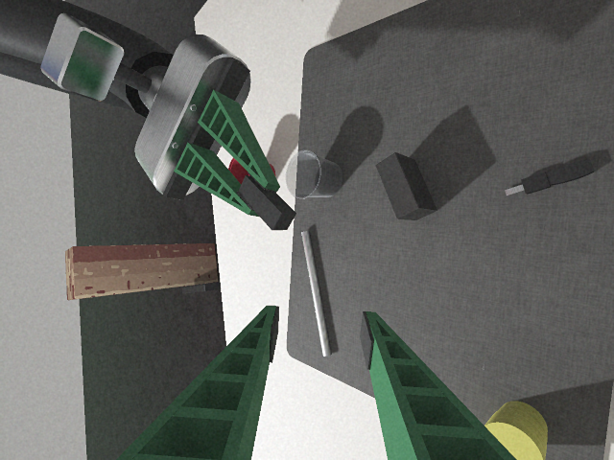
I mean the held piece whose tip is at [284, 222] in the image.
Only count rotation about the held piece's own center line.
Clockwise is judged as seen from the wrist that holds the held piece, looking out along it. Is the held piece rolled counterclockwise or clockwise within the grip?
Clockwise
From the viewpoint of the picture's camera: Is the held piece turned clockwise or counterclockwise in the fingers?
Counterclockwise
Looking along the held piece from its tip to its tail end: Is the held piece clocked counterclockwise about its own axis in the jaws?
Yes
